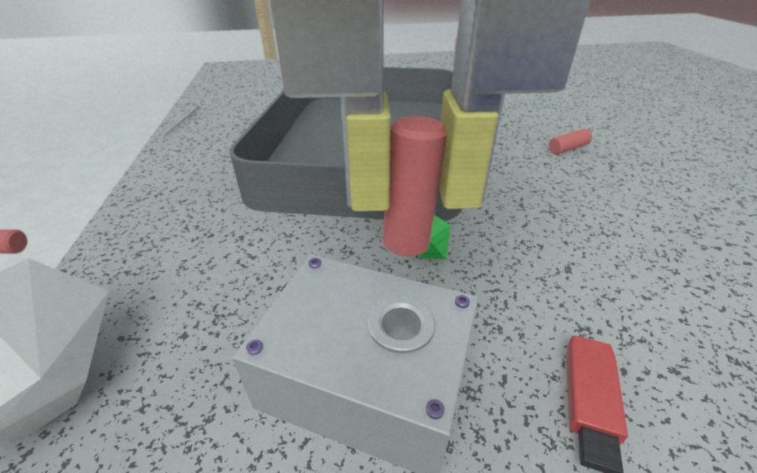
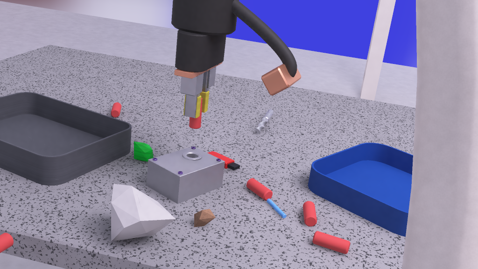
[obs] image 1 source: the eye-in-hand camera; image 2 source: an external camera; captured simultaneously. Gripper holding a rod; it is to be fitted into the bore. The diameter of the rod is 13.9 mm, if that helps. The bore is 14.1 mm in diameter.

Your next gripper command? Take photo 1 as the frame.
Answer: Tilt the rod's tail end 2.9° left and 3.9° closer to the camera, pivoting on its lower end. Then guide it straight in.
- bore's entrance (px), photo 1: (401, 320)
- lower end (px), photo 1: (405, 244)
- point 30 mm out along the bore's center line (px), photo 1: (404, 258)
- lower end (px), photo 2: (194, 127)
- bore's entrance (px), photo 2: (192, 155)
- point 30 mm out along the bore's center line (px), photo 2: (194, 131)
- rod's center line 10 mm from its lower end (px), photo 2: (195, 119)
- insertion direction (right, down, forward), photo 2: [-0.11, 0.93, 0.36]
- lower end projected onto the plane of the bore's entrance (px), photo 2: (192, 155)
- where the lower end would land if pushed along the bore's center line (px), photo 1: (401, 320)
